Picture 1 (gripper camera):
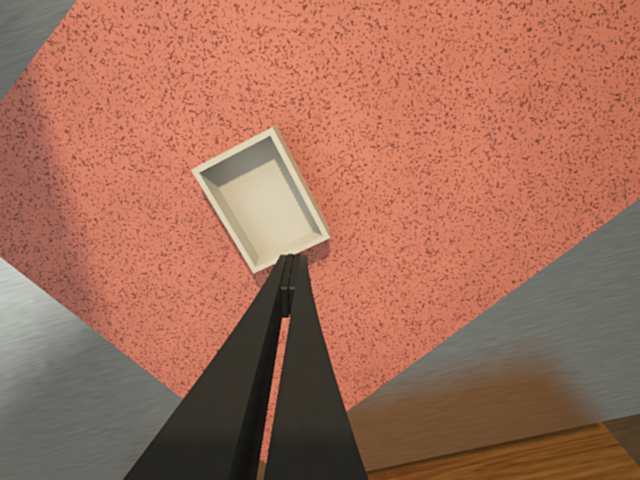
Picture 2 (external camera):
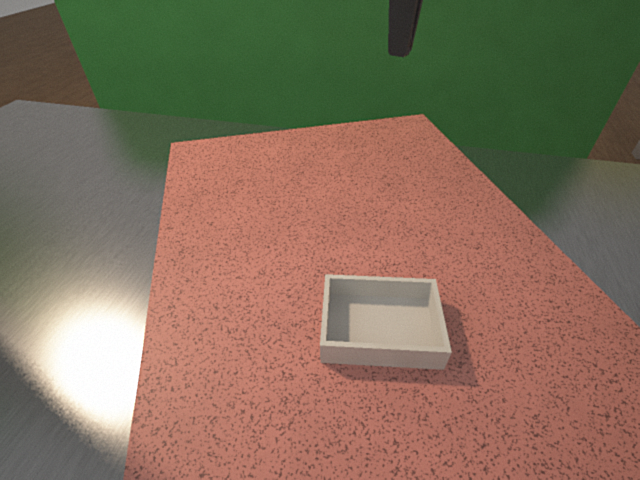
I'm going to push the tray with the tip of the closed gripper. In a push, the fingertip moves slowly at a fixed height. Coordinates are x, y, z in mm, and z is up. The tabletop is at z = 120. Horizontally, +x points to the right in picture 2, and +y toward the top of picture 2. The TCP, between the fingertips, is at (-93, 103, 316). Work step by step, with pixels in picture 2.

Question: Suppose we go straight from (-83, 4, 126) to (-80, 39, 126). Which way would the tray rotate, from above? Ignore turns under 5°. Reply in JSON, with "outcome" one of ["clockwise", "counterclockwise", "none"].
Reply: Center of mass: (380, 321)
Path: (400, 390) to (396, 345)
Looking along the push, its line passes 11 mm right of the center of mass.
Pushing on the right turns it counterclockwise.
Answer: {"outcome": "counterclockwise"}
